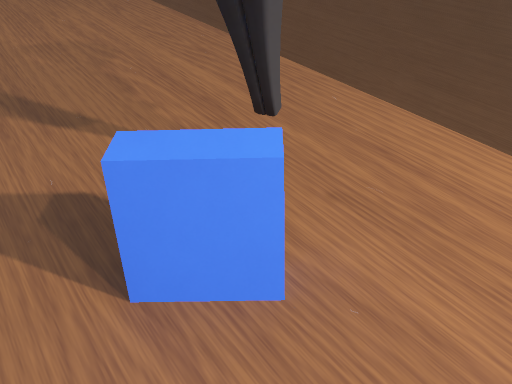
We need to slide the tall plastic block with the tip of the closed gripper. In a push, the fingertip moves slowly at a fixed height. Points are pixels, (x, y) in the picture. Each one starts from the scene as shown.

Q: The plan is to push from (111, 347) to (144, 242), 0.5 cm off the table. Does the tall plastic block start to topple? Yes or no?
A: No

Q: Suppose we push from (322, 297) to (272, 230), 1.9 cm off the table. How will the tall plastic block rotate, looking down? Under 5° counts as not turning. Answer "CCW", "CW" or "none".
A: CCW

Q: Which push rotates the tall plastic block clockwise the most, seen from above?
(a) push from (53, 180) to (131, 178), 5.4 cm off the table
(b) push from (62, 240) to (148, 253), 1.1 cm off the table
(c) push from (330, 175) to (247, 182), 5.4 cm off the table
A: (c)
